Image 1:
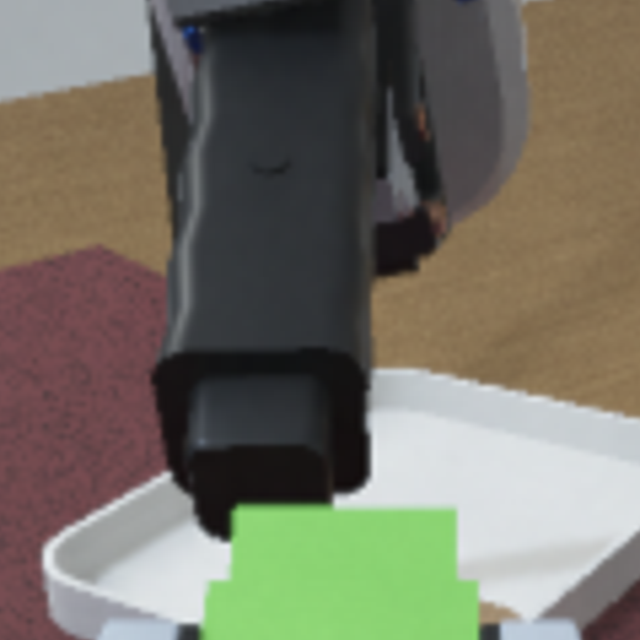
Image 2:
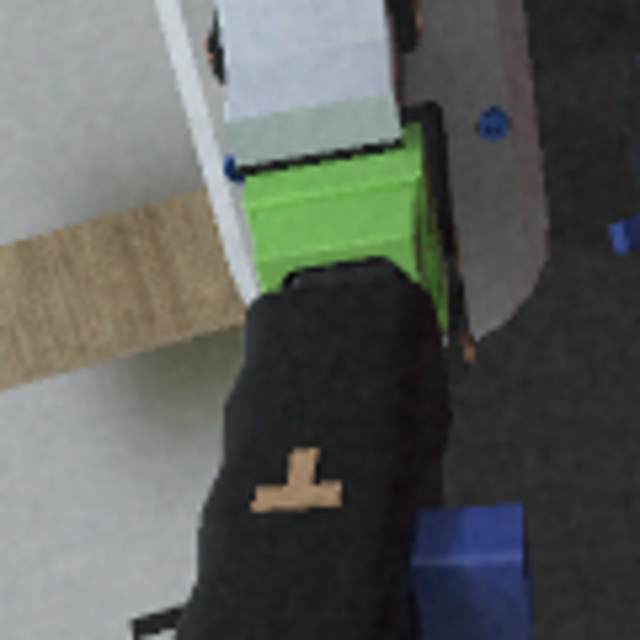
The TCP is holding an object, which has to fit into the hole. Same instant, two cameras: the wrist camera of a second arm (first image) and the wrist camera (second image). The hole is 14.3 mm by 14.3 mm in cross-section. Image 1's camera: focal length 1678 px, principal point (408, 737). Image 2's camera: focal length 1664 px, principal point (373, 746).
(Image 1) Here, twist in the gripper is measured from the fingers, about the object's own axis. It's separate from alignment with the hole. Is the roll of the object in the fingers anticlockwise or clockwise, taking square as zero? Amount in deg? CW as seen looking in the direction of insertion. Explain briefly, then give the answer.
Across its tip, its midline runs from (193, 495) to (326, 493)
Square in the fingers, that would run from (196, 504) to (324, 485)
So it's rolled about 10° anticlockwise
=> 10° anticlockwise
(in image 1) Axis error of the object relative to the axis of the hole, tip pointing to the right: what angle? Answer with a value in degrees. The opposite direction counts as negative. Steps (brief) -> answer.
Tip at (259, 494)
50 mm back along its center line: (282, 185)
If it were straight, that would be at (284, 214)
The difference has a component of 2.9 px to the left
At about 8.49 px/mm, that's 2.9 / 8.49 = 0.3 mm
Its tail end leans asin(0.3 / 50) = 0° that way
=> 0
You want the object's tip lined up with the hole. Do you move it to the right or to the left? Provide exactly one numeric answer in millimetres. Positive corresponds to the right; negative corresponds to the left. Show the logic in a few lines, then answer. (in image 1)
Tip at (259, 494), hole at (349, 583)
Gap along the axis ≈ 15.8 mm
Pushed straight in, it lands at (250, 607)
Its miss has a component of 97.4 px to the left
Scale that way ≈ 10.8 px/mm
Offset = 97.4 / 10.8 = 9.0 mm
=> +9.0
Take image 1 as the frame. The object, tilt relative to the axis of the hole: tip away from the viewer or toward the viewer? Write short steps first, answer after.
Tip at (259, 494)
50 mm back along its center line: (282, 185)
If it were straight, that would be at (284, 214)
The difference has a component of 29.7 px toward the viewer
At about 7.6 px/mm, that's 29.7 / 7.6 = 3.9 mm
Its tail end leans asin(3.9 / 50) = 4° that way, so its tip points away from the viewer
=> Away
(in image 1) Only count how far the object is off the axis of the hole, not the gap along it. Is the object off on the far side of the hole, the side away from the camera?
Yes
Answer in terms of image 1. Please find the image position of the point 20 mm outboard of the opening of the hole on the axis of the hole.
(353, 442)
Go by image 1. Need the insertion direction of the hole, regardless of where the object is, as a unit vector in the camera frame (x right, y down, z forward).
[0.00, 0.76, -0.65]
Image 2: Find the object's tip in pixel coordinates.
(357, 320)
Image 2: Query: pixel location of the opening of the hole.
(348, 315)
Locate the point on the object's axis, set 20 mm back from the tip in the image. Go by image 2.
(341, 431)
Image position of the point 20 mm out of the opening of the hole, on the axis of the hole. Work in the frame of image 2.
(346, 414)
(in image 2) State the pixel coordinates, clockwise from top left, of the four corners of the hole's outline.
(278, 274), (395, 255), (415, 355), (303, 372)
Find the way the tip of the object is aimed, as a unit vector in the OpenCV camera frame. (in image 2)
[0.08, -0.75, 0.66]
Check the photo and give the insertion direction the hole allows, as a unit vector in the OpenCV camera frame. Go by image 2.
[0.00, -0.74, 0.67]
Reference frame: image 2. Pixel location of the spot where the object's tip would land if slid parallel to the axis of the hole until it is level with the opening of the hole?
(358, 244)
